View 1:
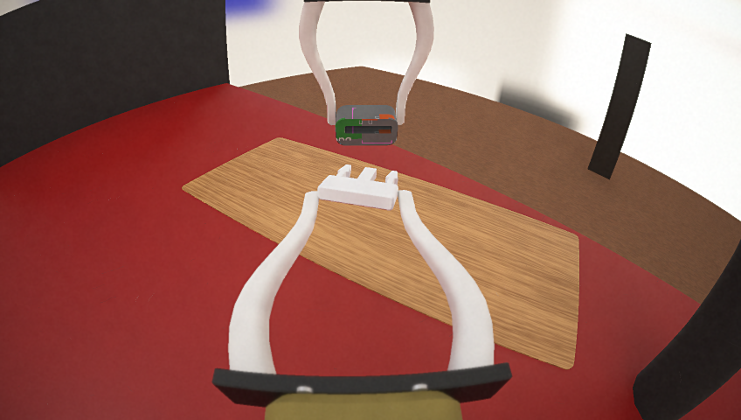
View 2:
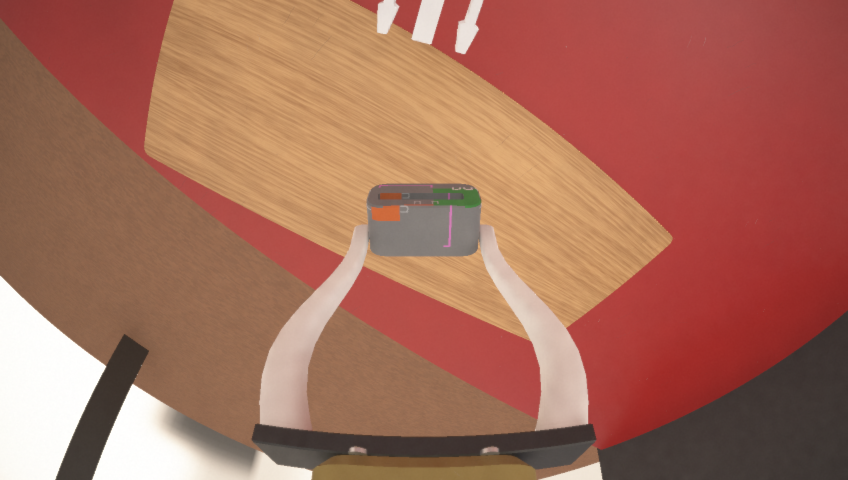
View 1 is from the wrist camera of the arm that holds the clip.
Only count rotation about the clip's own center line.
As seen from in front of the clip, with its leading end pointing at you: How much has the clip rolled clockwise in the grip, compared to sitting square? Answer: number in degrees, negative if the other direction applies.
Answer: -3.5

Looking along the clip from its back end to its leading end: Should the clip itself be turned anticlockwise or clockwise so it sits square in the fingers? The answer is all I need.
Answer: Anticlockwise

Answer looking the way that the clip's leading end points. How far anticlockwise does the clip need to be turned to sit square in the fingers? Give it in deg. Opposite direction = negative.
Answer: +3.5

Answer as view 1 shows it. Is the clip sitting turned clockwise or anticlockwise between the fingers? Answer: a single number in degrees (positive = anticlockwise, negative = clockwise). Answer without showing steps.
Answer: -3.5
